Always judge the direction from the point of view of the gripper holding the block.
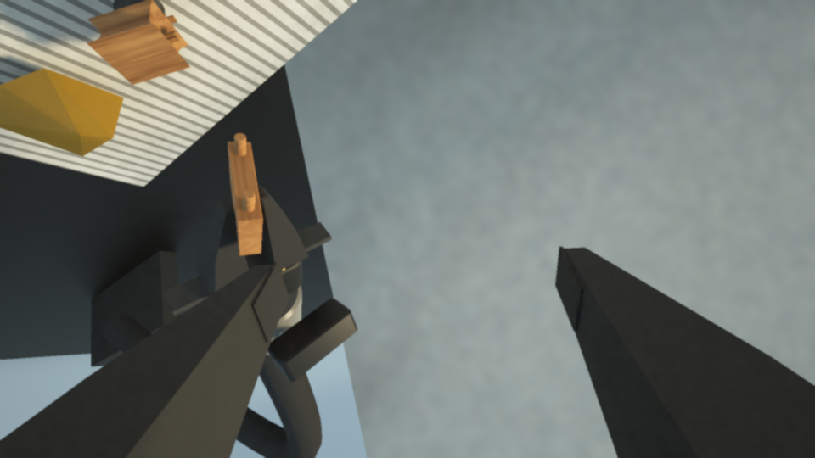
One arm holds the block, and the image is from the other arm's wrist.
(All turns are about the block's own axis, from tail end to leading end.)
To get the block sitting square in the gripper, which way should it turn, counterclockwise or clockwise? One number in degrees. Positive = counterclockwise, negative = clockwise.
-19.5
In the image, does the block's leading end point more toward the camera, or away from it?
toward
